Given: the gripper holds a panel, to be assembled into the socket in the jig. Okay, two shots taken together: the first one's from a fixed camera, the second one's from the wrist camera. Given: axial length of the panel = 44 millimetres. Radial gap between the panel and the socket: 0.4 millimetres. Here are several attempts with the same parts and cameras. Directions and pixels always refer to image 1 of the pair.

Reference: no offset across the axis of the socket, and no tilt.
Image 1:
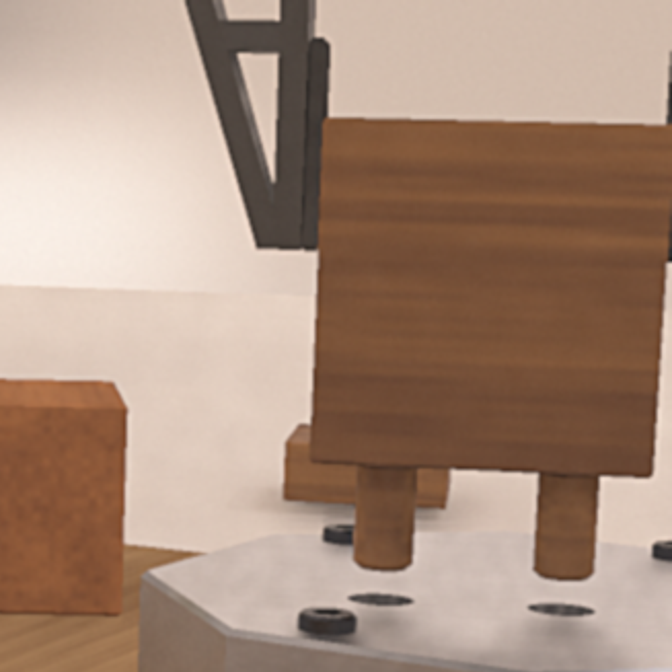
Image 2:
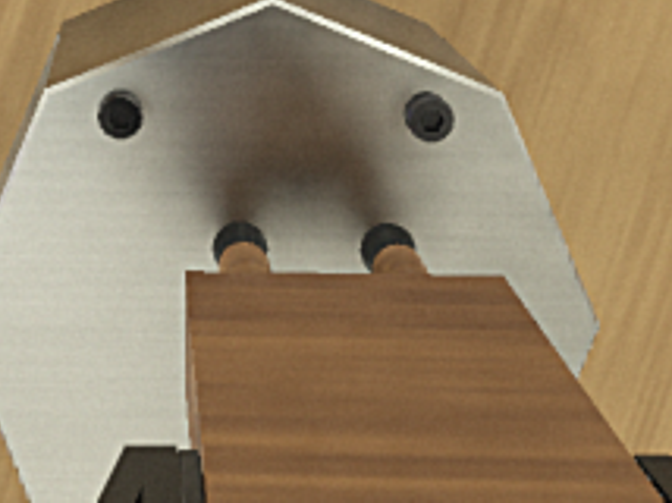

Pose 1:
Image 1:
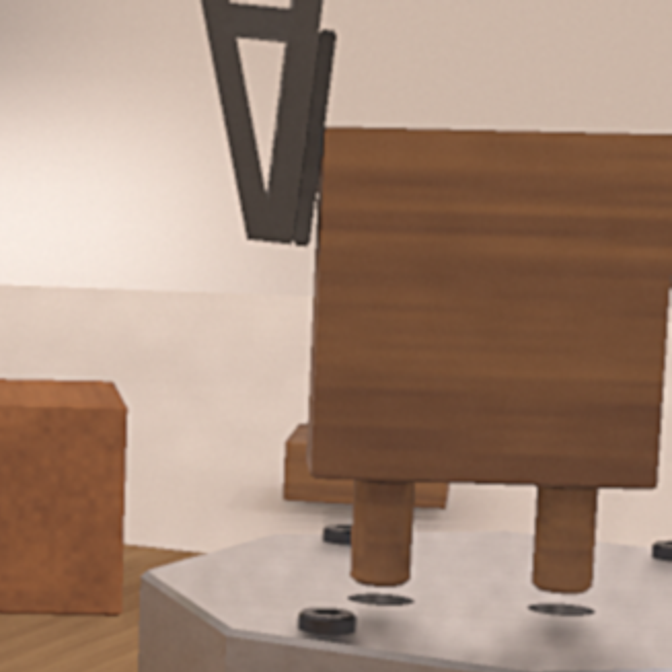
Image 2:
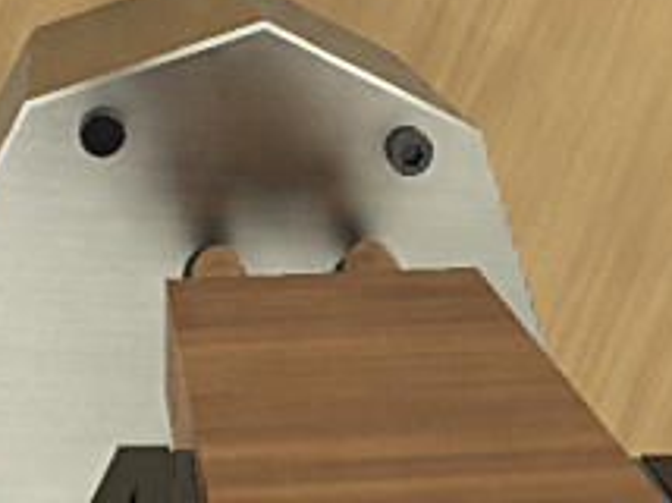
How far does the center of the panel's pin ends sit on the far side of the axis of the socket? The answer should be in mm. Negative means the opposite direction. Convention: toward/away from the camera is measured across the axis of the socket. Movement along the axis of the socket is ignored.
-2.9
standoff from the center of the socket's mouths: 2.3 mm

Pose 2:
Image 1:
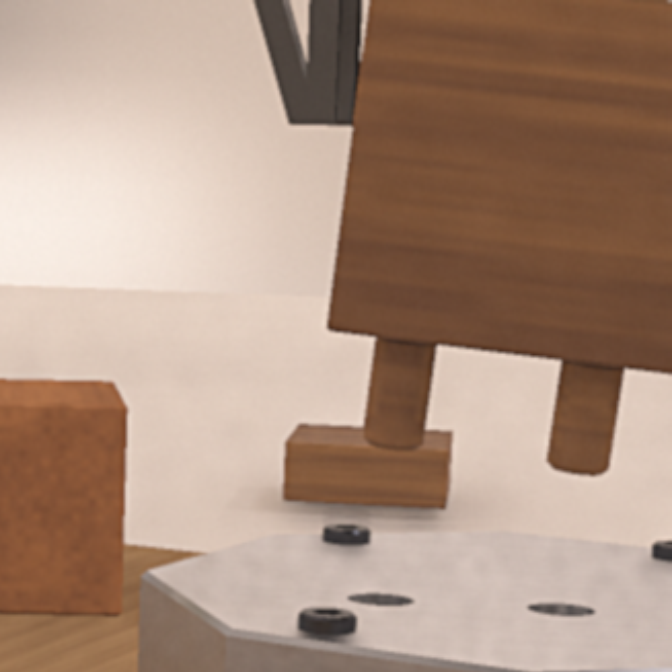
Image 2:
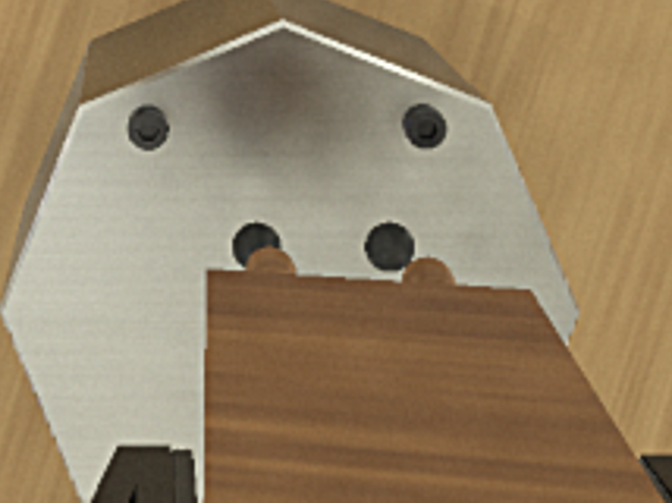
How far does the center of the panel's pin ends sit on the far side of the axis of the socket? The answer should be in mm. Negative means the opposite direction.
-5.4
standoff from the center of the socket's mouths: 15.1 mm

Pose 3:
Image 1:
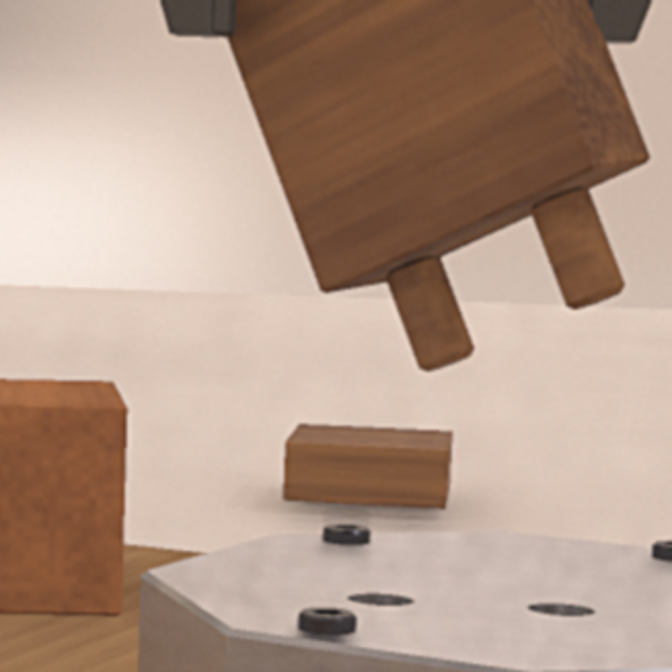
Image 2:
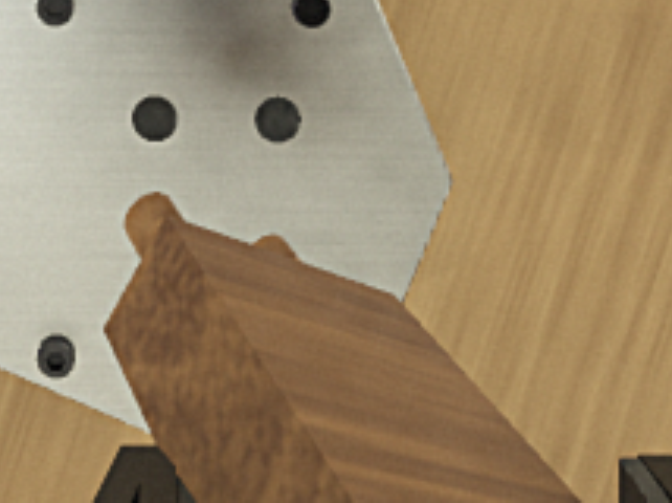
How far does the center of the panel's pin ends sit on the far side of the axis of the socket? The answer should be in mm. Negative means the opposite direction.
+1.8
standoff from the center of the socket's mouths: 26.5 mm
